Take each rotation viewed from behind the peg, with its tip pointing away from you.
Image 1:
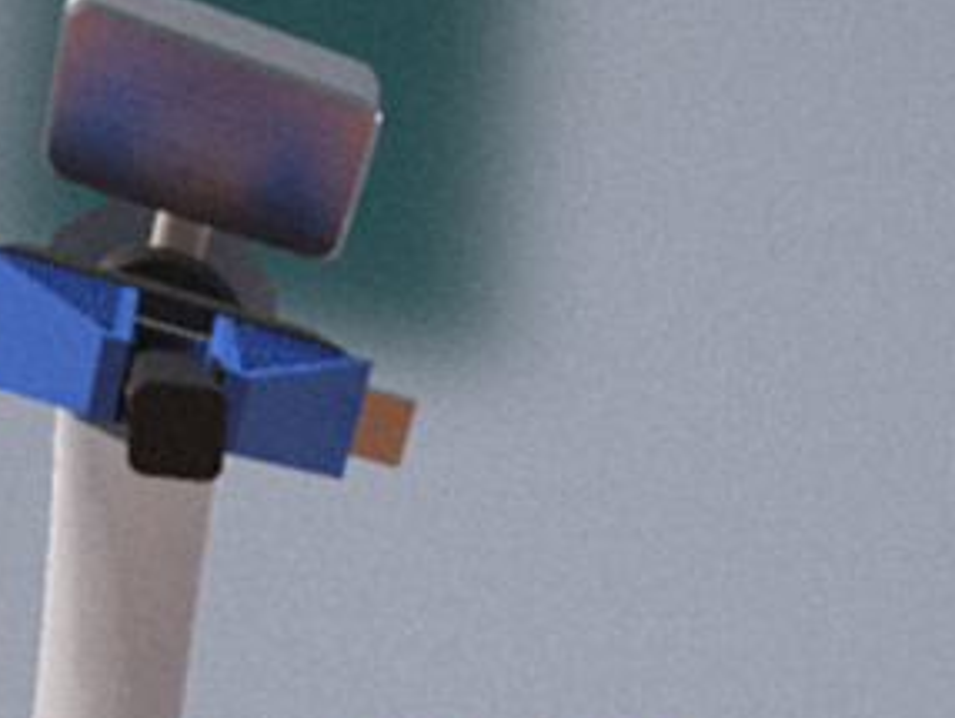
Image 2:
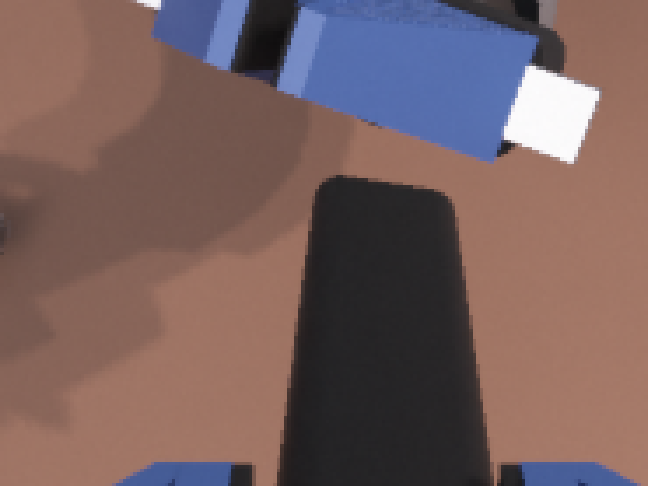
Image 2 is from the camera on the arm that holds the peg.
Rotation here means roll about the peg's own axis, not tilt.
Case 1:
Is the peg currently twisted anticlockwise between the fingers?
no
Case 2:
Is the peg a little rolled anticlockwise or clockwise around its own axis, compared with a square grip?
clockwise
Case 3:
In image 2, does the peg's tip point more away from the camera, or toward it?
away
